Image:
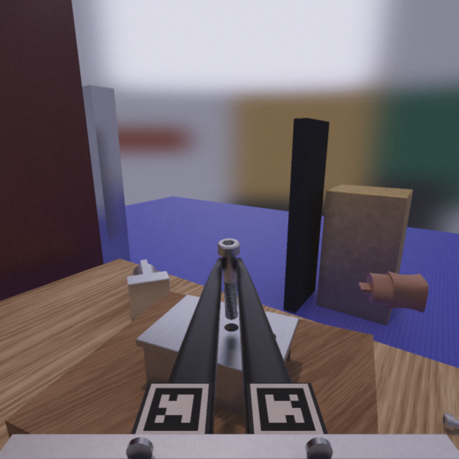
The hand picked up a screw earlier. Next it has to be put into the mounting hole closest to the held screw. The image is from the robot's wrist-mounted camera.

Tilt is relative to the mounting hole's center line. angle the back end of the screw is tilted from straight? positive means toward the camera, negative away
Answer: +8°
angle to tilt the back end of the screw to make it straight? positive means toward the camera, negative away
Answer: -8°
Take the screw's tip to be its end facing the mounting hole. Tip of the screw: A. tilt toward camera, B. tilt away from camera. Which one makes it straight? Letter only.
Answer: A
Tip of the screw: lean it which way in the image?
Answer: Left
